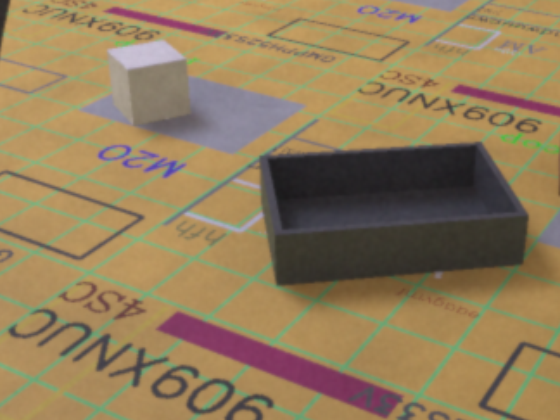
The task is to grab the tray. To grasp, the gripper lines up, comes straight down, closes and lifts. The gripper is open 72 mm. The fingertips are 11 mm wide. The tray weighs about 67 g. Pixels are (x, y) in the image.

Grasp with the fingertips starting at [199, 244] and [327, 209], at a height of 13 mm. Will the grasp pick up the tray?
Yes.
